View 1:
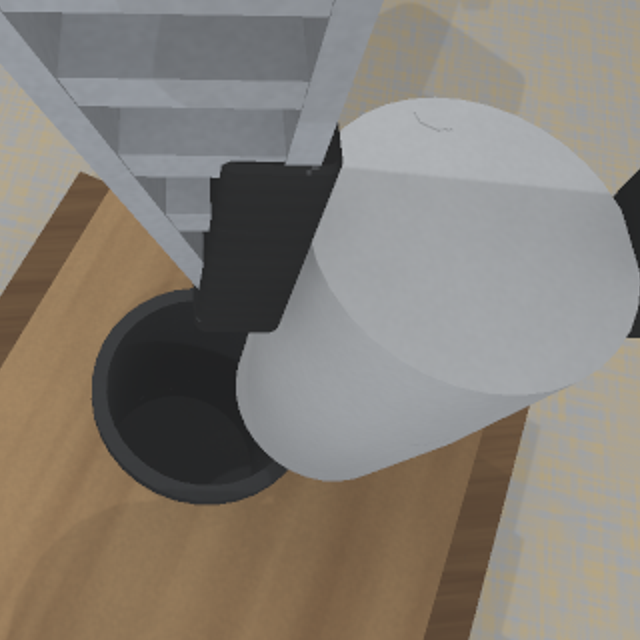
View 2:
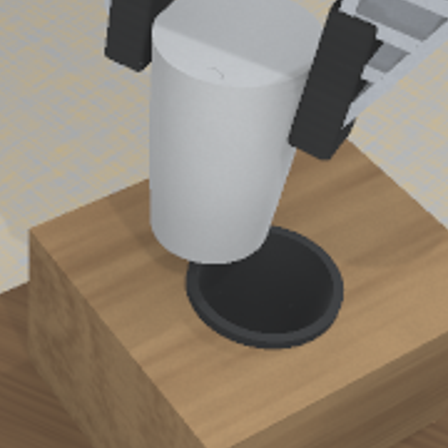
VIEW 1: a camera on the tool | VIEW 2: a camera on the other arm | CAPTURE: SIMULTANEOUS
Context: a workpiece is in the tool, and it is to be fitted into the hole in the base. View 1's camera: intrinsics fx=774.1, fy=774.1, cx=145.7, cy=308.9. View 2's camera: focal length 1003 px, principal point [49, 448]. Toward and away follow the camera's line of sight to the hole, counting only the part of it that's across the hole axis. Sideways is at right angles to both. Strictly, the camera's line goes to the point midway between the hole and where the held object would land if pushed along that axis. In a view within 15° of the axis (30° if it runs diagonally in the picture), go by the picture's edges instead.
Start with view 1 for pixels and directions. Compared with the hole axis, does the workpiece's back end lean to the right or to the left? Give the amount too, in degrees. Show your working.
Tip at [323, 392]
30 mm back along its center line: [406, 304]
If it were straight, that would be at [392, 299]
The difference has a component of 15.3 px to the right
At about 9.39 px/mm, that's 15.3 / 9.39 = 1.6 mm
Its back end leans asin(1.6 / 30) = 3° that way, so its tip points to the left
Answer: Right, 3°
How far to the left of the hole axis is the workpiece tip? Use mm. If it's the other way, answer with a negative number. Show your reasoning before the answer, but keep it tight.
Tip at [323, 392], hole at [204, 387]
Gap along the axis ≈ 6.1 mm
Pushed straight in, it lands at [312, 406]
Its miss has a component of 104.5 px to the right
Scale that way ≈ 6.67 px/mm
Offset = 104.5 / 6.67 = 15.7 mm
Answer: -15.7
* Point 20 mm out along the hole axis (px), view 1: [222, 333]
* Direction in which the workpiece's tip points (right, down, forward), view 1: [-0.10, 0.42, 0.90]
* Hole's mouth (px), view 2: [265, 280]
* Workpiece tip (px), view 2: [209, 222]
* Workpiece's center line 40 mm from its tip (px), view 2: [234, 60]
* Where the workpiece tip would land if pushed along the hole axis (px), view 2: [205, 242]
